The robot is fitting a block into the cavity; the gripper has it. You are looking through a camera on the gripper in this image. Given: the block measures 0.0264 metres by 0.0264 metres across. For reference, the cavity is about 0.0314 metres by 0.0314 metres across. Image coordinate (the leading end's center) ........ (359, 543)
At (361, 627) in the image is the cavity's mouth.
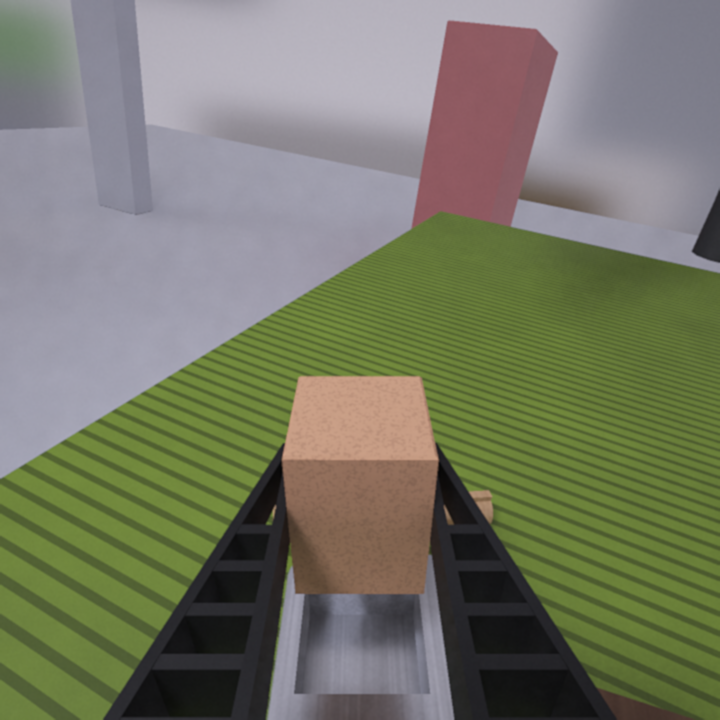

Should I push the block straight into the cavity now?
Yes. It's lined up and straight, so guide it straight in.
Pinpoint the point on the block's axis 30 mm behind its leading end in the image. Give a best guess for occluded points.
(360, 439)
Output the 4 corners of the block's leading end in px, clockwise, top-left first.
(309, 501), (410, 501), (421, 593), (298, 593)
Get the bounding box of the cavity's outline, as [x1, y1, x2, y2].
[293, 574, 430, 693]
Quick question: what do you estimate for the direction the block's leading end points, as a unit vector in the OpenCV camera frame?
[0.00, 0.87, 0.50]
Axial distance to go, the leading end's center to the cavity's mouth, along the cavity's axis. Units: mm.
30.6 mm
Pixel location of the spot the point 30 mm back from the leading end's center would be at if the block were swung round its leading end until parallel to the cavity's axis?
(359, 440)
